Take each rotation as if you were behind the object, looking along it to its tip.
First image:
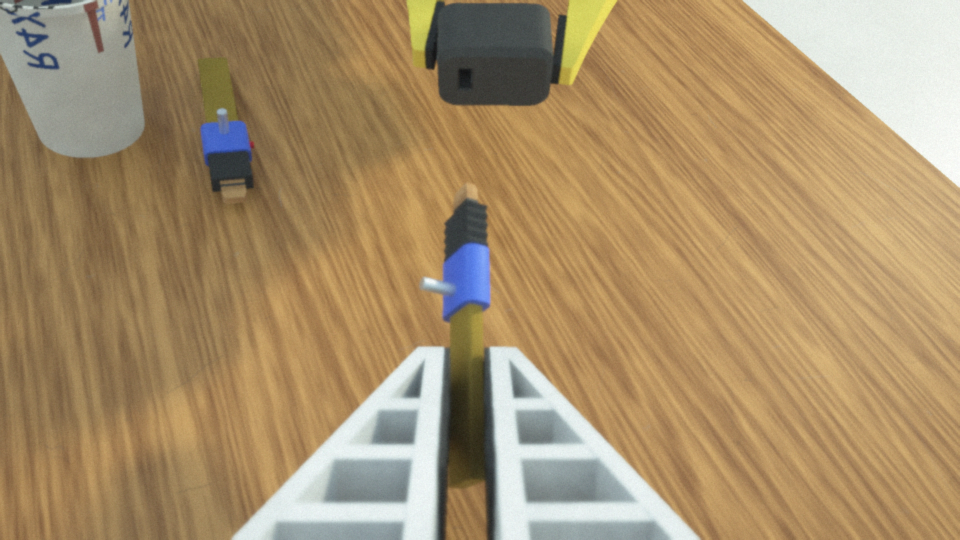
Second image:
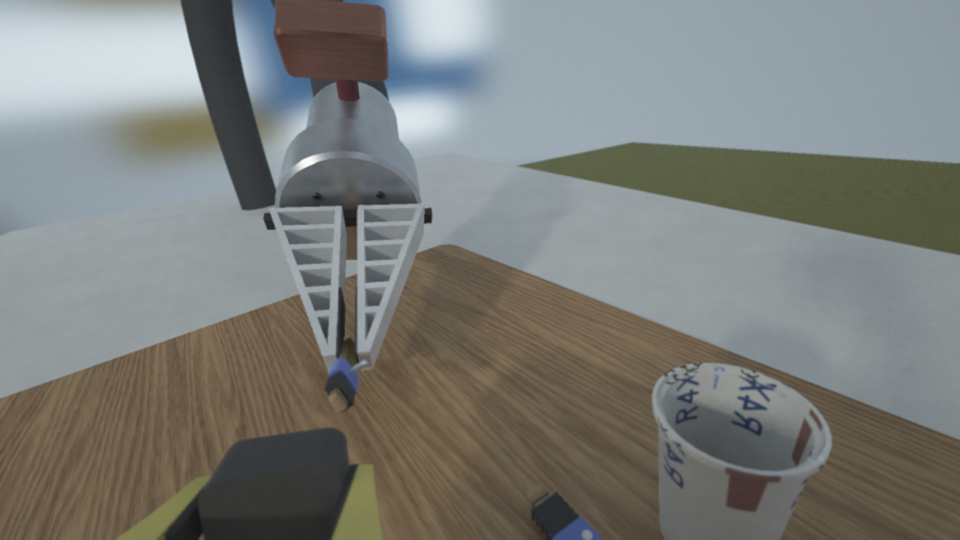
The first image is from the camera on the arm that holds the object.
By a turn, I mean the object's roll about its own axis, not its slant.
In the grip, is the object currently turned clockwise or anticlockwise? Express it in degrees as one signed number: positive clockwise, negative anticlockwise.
28
